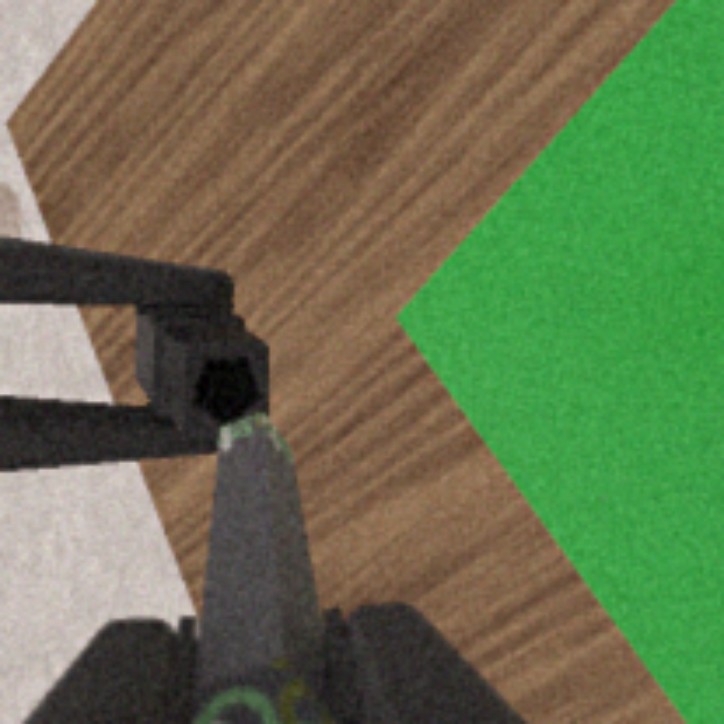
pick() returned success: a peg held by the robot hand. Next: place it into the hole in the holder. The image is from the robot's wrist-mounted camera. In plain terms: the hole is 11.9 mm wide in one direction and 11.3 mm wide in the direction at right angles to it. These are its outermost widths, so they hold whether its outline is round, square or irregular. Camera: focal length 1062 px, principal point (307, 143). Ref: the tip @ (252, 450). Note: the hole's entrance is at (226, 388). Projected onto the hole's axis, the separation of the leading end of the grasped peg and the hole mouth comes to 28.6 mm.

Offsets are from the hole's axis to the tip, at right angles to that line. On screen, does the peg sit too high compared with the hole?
No
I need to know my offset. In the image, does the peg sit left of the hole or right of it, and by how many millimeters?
Left of it, 2 mm
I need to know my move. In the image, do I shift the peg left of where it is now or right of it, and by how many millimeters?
Right of it, 2 mm
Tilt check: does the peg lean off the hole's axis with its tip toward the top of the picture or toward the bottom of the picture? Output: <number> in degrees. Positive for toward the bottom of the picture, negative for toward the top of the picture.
0.9
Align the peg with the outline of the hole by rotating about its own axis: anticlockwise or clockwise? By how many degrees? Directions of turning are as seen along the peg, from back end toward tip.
Clockwise, 19.1°
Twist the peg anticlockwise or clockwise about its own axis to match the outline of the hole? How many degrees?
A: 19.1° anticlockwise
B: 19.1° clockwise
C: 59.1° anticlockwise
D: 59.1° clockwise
B
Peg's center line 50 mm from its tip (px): (256, 583)
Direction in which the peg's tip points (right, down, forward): [-0.06, 0.04, 1.00]
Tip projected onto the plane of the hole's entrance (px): (212, 406)
